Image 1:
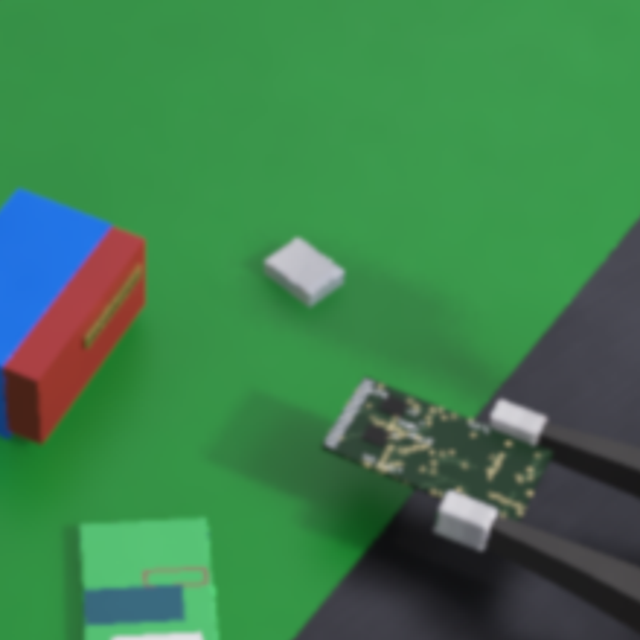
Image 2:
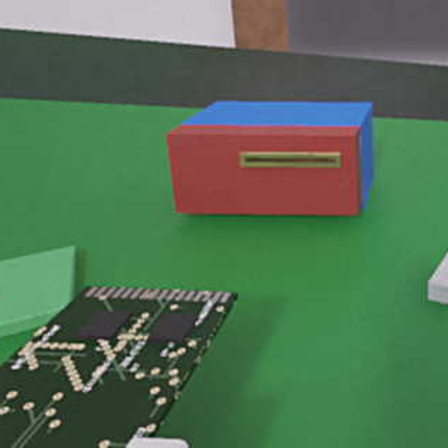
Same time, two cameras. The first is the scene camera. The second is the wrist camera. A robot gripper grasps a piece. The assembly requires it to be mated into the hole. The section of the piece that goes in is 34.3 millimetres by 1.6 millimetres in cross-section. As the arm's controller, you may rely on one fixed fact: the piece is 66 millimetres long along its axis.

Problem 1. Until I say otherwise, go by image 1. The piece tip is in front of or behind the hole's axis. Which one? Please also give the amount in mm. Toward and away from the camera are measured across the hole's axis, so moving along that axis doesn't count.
3.3 mm in front
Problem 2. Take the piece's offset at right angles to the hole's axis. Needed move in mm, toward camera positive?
-3.3 mm
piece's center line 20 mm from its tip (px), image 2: (112, 352)
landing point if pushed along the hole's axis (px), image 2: (276, 160)
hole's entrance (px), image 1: (114, 307)
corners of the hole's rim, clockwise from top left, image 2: (244, 157), (334, 158), (335, 163), (245, 162)
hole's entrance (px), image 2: (289, 160)
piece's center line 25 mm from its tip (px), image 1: (413, 441)
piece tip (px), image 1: (343, 411)
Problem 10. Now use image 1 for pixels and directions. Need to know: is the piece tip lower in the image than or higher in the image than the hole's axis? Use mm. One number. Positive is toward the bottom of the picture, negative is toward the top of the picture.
4.1
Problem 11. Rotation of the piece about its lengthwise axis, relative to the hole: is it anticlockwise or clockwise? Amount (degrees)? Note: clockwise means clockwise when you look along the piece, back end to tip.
2 degrees clockwise
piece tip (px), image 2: (163, 291)
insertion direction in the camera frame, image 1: [-0.89, -0.35, 0.29]
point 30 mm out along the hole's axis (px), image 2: (265, 191)
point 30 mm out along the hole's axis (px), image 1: (193, 338)
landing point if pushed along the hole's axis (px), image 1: (107, 317)
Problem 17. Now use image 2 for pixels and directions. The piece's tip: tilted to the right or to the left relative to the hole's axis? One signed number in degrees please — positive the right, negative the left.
0
